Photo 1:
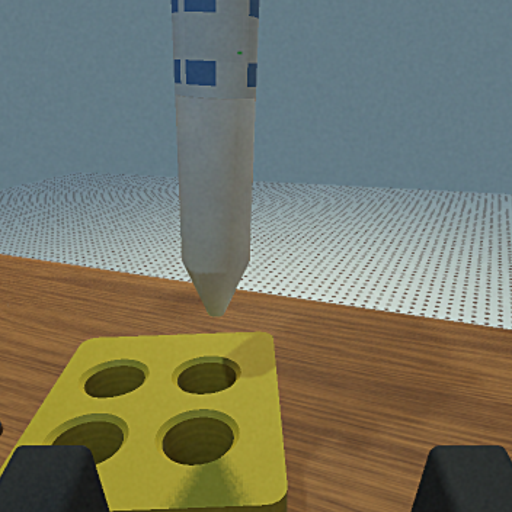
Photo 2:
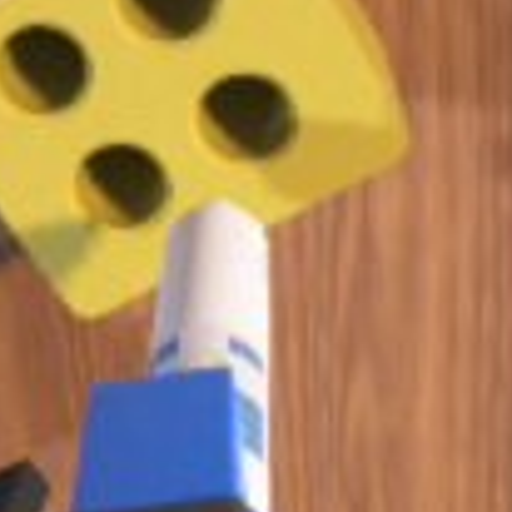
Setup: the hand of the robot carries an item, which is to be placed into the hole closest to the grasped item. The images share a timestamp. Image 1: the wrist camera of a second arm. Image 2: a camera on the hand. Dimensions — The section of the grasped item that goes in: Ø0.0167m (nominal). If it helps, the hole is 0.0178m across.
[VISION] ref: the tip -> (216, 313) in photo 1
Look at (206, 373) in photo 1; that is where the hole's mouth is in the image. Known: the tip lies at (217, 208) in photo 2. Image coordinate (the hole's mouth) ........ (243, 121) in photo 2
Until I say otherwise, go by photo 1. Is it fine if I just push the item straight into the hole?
No. Swing the item's tail end 4° to the left and 2° further from the camera, pivoting on its tip. Shift the item 4.2 mm to the left and 8.2 mm further from the camera. Then slide it straight in.
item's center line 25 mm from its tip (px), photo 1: (215, 219)
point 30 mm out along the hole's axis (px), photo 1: (197, 280)
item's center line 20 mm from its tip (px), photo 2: (214, 264)
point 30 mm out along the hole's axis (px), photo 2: (240, 177)
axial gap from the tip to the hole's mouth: 23.7 mm
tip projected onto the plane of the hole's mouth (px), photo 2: (222, 162)
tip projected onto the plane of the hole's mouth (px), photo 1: (222, 387)
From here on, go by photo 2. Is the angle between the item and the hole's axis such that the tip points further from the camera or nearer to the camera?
nearer
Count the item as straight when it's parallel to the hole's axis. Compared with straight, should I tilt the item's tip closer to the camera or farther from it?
Farther from the camera.
